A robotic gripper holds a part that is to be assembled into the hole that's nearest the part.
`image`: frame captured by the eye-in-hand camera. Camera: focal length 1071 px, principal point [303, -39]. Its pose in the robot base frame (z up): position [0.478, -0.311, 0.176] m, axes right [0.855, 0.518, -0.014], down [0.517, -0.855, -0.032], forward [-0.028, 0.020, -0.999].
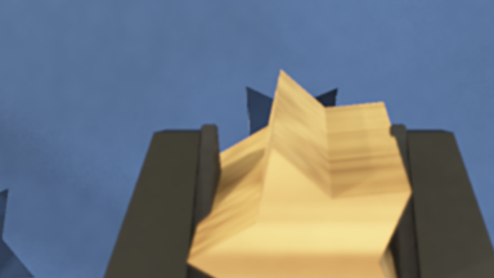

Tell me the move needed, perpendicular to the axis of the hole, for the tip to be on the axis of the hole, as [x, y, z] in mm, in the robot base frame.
[-0.8, -4.7, 0.0]
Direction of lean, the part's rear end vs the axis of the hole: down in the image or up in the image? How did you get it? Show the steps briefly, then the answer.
Tip at [309, 154]
30 mm back along its center line: [310, 238]
If it were straight, that would be at [306, 198]
The difference has a component of 40.4 px down in the image
At about 9.81 px/mm, that's 40.4 / 9.81 = 4.1 mm
Its rear end leans asin(4.1 / 30) = 8° that way, so its tip points up in the image
Answer: Down
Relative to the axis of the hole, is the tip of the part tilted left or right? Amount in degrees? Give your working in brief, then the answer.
Tip at [309, 154]
30 mm back along its center line: [310, 238]
If it were straight, that would be at [306, 198]
The difference has a component of 3.7 px right
At about 9.74 px/mm, that's 3.7 / 9.74 = 0.4 mm
Its rear end leans asin(0.4 / 30) = 1° that way, so its tip points left
Answer: Left, 1°
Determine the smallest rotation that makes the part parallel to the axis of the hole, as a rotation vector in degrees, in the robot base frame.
[-6, -5, 0]
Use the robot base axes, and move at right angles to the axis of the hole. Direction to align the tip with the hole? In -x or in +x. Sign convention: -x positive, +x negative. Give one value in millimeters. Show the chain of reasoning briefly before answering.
Move right ≈ -3.2 mm, along [0.86, 0.52, 0.00]
Move down in the image ≈ 3.6 mm, along [0.52, -0.86, 0.00]
x: -3.2 × 0.86 + 3.6 × 0.52 = -0.9 mm
Answer: 0.9
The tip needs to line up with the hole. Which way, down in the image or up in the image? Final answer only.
Down
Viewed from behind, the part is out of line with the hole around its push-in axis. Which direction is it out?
Clockwise
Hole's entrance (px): [290, 150]
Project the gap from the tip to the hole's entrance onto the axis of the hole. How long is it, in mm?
Can't tell exactly when looking along the axis: roughly 14 to 32 mm. A look from the side would settle it.
